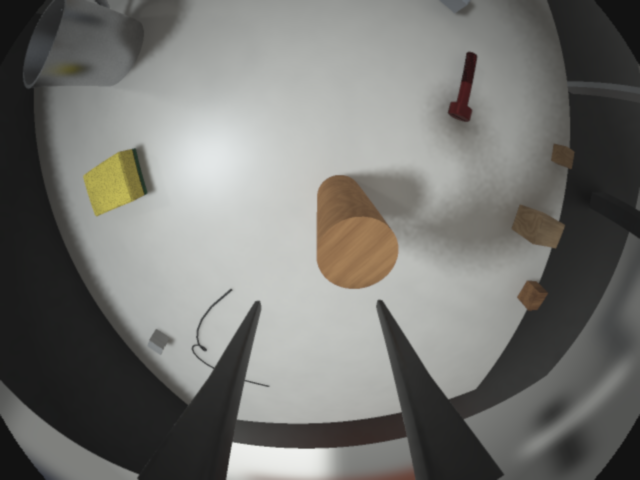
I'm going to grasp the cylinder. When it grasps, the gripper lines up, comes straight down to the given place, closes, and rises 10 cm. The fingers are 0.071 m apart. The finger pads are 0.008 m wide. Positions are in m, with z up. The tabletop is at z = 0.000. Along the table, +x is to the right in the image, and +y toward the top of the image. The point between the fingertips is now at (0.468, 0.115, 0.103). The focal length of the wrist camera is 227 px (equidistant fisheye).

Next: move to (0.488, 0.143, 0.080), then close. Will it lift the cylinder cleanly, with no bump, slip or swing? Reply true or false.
true
